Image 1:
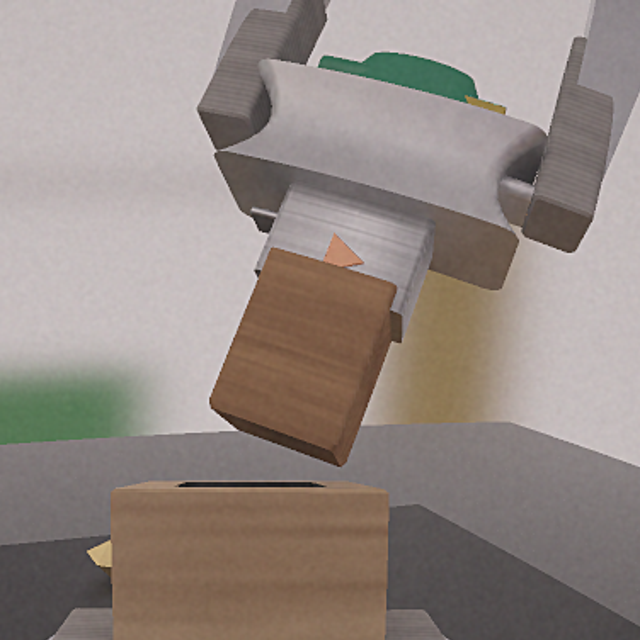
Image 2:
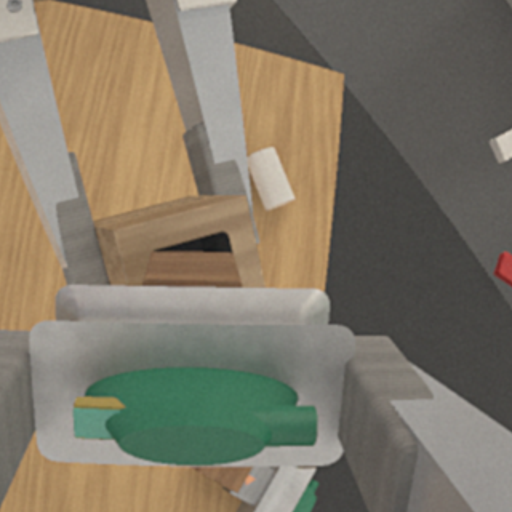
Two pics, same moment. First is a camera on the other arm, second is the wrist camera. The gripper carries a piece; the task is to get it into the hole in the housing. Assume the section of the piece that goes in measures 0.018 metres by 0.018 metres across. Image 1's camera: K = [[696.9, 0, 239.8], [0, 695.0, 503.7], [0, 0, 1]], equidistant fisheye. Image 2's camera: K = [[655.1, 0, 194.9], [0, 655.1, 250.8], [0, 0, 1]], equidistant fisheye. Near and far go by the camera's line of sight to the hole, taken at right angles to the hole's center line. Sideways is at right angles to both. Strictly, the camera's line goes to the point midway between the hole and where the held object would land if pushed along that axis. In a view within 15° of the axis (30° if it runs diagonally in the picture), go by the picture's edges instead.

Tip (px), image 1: (279, 439)
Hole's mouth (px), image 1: (249, 484)
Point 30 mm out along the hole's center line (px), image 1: (249, 273)
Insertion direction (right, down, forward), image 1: [0.00, 1.00, 0.06]
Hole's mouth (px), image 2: (198, 281)
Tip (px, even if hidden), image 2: (191, 291)
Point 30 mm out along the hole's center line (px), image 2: (255, 301)
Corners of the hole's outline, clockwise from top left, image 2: (148, 251), (228, 229), (245, 310), (168, 334)
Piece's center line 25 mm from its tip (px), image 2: (191, 330)
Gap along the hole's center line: 6.3 mm
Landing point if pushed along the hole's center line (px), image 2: (182, 288)
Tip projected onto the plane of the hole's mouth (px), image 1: (279, 484)
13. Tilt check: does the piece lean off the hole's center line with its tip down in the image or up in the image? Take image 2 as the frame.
Up
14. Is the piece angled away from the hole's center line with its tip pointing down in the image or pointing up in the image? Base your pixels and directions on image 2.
Up
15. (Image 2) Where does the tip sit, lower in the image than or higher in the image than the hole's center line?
Lower
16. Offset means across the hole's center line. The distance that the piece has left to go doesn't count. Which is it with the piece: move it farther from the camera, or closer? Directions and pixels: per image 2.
Move it farther from the camera, 3.2 mm.
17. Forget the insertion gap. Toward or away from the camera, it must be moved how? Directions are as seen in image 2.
Away from the camera
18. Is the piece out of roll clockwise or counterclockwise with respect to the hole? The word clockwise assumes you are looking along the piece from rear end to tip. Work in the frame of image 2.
Clockwise
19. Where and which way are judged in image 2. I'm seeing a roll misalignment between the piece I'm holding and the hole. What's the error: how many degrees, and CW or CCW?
13.0° CW
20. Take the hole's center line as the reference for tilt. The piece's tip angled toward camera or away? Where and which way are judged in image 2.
away
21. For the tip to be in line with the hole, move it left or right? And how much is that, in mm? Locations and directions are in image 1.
4.1 mm left
